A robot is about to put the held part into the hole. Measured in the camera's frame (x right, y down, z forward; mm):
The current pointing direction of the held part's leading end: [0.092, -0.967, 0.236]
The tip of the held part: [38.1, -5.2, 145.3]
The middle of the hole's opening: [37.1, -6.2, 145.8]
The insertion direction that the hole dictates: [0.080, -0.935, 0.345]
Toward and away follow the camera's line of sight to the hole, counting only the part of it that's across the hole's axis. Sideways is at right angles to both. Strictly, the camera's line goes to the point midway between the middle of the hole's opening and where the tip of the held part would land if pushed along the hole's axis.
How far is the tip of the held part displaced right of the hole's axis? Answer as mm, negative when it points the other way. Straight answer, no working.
+1.1
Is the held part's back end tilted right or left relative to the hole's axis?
left
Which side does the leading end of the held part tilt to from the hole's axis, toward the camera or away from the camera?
toward
